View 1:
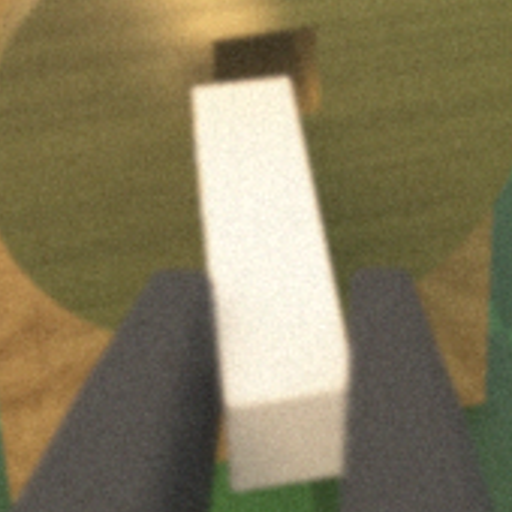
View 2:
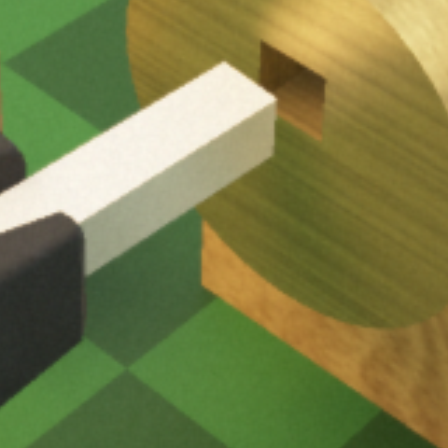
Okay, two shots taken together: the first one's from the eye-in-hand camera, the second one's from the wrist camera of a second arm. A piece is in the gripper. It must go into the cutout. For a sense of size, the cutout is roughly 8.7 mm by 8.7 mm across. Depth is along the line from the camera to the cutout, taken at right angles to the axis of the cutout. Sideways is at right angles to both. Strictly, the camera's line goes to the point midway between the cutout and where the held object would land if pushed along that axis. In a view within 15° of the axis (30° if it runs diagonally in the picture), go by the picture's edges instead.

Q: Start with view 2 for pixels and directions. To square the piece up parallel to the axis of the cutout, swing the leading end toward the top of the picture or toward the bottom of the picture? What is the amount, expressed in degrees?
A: up, 4°
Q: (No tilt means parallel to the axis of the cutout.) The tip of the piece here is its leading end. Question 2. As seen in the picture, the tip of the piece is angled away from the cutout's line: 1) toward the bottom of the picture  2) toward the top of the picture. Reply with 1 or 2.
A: 1
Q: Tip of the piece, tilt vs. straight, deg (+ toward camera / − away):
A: 2°
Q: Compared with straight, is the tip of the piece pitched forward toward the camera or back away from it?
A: The tip is pitched forward toward the camera.
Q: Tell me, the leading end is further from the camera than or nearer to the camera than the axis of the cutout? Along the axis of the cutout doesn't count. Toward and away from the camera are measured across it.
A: further
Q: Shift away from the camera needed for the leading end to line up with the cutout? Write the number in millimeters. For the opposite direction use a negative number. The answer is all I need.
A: -3.0
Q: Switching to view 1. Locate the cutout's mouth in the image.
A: [266, 76]
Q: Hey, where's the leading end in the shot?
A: [242, 120]
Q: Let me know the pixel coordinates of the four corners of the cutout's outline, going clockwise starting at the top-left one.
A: [212, 39], [315, 24], [317, 111], [217, 127]
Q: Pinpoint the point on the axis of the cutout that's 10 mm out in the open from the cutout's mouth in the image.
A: [289, 146]
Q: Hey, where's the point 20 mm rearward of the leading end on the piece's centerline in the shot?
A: [268, 288]
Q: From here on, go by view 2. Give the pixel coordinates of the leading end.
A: [251, 107]
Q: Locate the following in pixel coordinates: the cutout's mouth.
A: [291, 91]
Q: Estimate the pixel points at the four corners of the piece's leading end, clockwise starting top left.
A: [226, 60], [278, 97], [275, 153], [224, 116]
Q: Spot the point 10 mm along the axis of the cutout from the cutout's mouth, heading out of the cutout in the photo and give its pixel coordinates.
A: [224, 140]
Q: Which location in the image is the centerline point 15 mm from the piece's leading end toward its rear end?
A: [139, 176]
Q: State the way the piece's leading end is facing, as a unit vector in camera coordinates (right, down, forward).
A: [0.67, -0.38, 0.64]
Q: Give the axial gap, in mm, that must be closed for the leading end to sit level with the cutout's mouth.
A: 3.1 mm
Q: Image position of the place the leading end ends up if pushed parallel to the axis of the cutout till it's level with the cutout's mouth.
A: [271, 92]
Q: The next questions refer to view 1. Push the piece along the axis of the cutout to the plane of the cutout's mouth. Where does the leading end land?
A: [236, 98]
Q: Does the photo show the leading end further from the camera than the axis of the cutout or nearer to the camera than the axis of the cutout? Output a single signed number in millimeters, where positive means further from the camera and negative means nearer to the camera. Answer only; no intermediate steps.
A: 1.2
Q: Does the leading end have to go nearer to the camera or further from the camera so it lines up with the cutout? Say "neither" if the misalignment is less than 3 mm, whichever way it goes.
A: neither
